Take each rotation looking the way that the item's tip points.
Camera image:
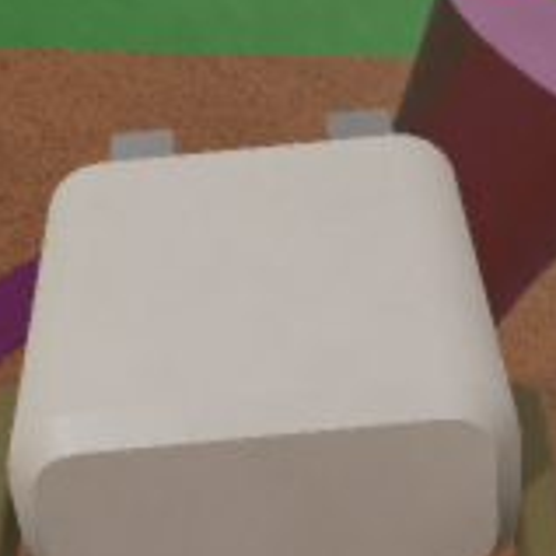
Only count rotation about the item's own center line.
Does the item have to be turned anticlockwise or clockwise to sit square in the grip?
clockwise
